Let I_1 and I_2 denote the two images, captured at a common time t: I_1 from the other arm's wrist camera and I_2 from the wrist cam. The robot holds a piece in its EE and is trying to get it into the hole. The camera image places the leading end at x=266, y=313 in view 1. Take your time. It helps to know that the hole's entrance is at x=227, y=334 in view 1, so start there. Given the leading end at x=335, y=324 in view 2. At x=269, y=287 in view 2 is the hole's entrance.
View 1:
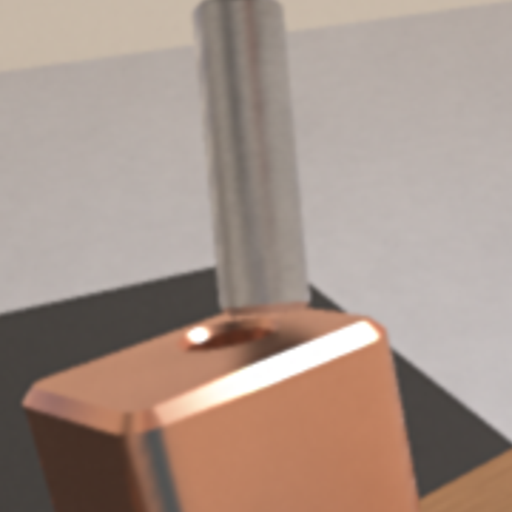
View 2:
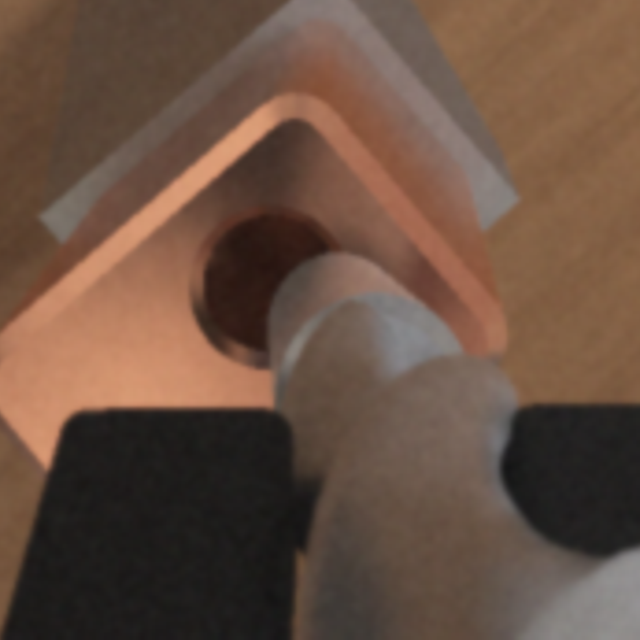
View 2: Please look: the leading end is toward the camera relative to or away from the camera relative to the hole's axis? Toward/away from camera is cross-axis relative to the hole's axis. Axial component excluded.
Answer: away
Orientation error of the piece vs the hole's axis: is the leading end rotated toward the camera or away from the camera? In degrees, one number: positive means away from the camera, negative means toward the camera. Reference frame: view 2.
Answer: 15
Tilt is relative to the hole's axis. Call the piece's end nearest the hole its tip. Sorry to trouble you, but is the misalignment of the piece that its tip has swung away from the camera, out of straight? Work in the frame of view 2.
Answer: Yes
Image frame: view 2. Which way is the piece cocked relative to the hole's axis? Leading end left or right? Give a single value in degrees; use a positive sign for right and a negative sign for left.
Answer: -3
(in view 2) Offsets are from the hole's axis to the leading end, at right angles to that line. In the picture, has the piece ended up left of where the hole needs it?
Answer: No
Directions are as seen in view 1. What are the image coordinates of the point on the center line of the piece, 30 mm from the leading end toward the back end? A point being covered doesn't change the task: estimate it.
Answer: x=244, y=81
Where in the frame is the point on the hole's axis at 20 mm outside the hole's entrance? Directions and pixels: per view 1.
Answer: x=194, y=186
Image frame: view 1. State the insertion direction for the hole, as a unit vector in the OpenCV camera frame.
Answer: [0.18, 0.93, 0.33]
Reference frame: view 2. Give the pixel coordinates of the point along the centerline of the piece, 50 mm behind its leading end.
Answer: x=393, y=436
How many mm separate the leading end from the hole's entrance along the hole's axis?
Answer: 2 mm
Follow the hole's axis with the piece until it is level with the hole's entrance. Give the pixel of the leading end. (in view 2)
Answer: x=336, y=314
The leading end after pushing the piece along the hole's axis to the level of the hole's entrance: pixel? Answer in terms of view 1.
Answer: x=269, y=331
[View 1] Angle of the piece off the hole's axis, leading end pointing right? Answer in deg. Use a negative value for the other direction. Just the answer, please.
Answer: -7
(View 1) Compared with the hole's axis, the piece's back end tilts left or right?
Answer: right
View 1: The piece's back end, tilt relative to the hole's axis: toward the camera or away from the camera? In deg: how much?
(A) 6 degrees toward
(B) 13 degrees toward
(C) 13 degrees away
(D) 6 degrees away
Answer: C
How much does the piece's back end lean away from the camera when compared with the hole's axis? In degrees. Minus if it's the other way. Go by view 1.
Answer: 13
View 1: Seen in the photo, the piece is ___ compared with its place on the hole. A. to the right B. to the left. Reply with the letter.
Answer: A
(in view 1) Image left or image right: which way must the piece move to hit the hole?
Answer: Image left
